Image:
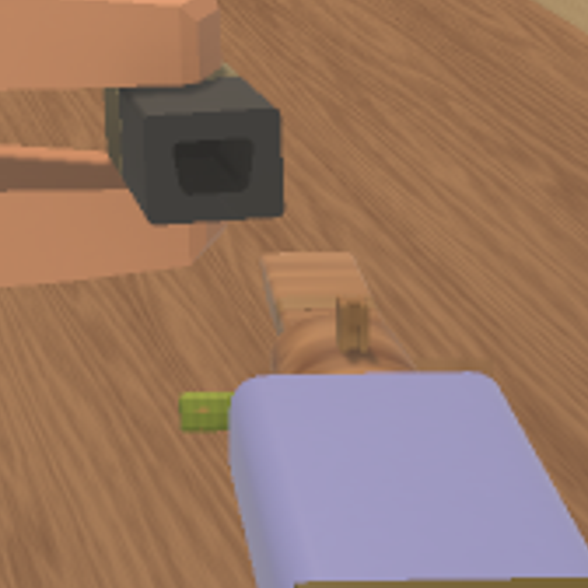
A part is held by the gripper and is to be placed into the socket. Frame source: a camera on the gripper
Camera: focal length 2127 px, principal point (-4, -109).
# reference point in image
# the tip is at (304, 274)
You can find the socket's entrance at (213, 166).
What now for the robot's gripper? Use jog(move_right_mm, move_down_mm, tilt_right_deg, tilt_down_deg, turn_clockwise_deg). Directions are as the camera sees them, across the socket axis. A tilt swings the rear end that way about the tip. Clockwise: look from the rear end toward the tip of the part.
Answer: jog(-1.4, -1.7, 4, -6, -1)
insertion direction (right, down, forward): [-0.07, -0.08, 0.99]
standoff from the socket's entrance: 23.1 mm
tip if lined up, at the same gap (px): (280, 247)
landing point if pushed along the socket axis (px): (234, 190)
